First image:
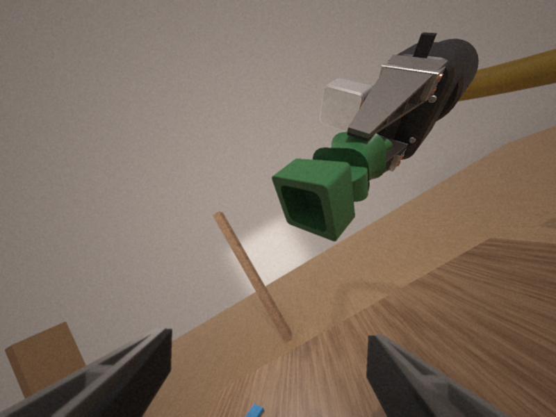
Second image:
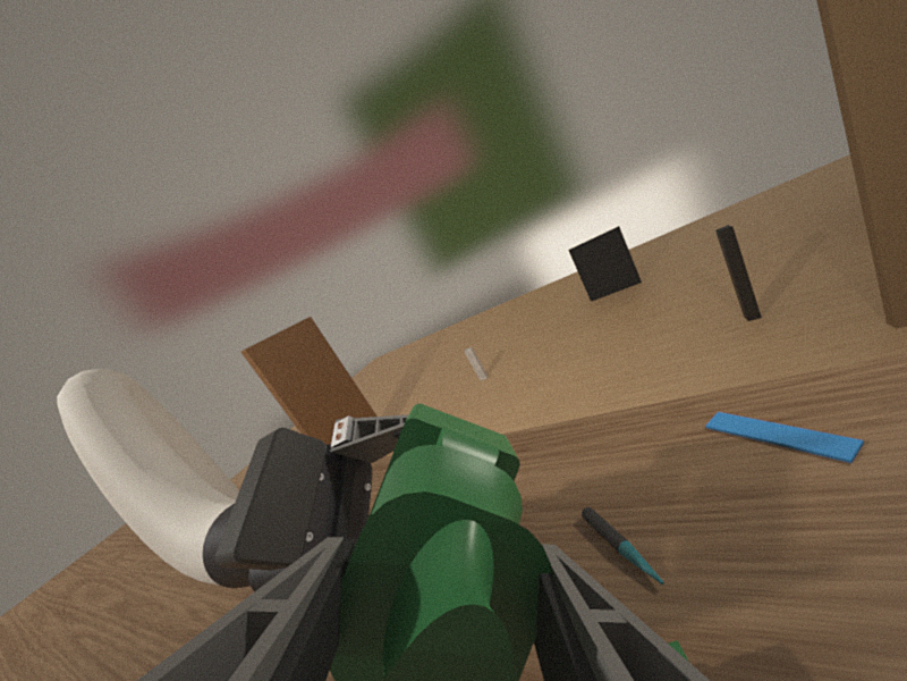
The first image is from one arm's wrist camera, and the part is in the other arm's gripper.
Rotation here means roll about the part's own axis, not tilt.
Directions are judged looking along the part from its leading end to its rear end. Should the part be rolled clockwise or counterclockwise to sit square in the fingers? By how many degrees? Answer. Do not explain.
clockwise, 19 degrees
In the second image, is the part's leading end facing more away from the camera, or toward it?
away
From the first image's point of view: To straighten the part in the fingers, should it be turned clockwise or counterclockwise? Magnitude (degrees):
clockwise, 19 degrees
